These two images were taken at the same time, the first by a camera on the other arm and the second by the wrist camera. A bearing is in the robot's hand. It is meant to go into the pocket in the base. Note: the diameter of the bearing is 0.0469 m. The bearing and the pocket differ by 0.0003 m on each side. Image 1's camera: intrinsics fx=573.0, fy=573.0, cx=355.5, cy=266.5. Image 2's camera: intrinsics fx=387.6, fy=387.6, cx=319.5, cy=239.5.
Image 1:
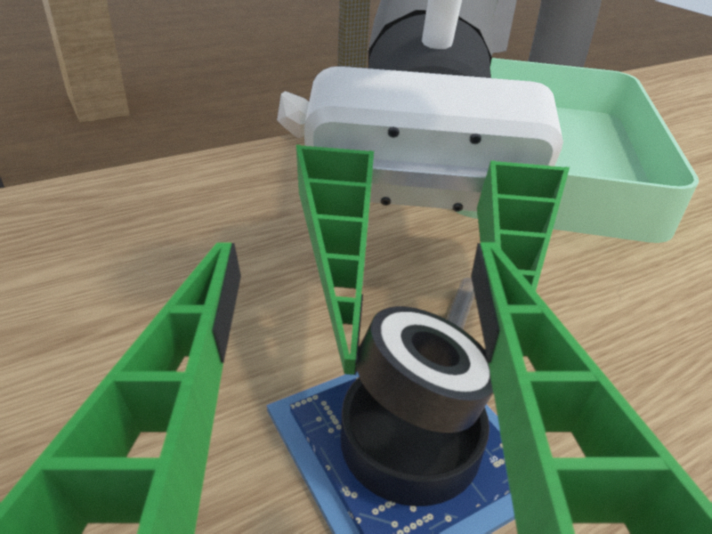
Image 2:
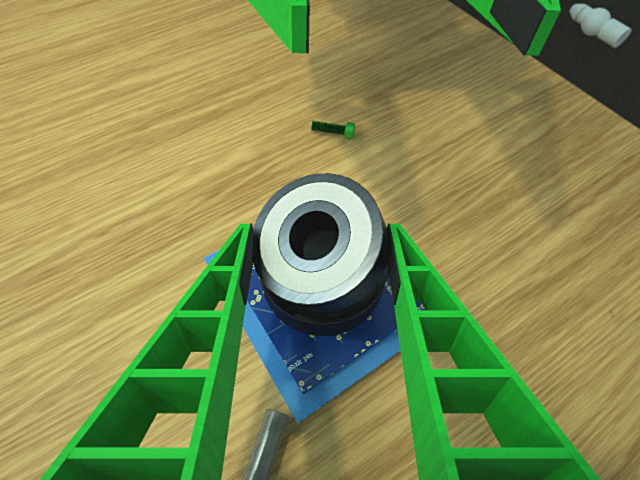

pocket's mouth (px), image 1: [415, 414]
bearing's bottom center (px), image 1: [417, 380]
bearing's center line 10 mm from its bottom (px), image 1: [430, 358]
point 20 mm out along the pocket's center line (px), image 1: [422, 376]
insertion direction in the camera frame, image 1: [-0.05, 0.79, 0.61]
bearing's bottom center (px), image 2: [325, 248]
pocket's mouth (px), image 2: [323, 260]
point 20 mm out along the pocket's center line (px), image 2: [323, 235]
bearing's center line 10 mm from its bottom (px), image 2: [317, 239]
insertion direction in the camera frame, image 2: [-0.01, 0.51, 0.86]
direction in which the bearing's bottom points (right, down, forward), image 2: [0.30, 0.32, 0.90]
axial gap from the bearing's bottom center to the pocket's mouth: 15.1 mm
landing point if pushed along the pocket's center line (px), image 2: [325, 266]
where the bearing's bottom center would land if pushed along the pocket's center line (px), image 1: [413, 408]

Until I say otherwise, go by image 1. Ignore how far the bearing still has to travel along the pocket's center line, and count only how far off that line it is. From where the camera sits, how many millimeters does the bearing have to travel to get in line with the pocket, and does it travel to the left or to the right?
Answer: 1.2 mm, to the right

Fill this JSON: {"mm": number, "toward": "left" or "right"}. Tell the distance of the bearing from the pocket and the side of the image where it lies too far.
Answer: {"mm": 1.2, "toward": "left"}

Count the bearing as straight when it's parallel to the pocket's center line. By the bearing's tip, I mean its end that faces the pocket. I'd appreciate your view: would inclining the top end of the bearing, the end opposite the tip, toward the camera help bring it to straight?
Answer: Yes

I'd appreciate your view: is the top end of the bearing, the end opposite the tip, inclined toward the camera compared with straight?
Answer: No

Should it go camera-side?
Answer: Yes.

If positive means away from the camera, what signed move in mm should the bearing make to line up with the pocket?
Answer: -2.5 mm

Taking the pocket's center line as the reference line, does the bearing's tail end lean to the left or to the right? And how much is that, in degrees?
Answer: right, 16 degrees

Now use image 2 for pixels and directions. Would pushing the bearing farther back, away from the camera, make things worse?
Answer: No
